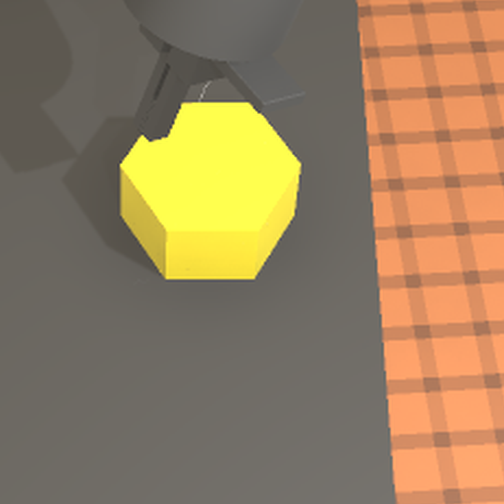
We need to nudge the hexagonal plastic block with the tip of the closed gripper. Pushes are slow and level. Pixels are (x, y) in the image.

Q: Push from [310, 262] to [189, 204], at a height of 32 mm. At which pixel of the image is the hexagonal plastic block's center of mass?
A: [209, 190]

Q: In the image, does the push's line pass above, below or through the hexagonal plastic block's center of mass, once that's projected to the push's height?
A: Below it

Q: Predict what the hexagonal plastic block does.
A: It slides, and turns clockwise by about 30° (seen from above).
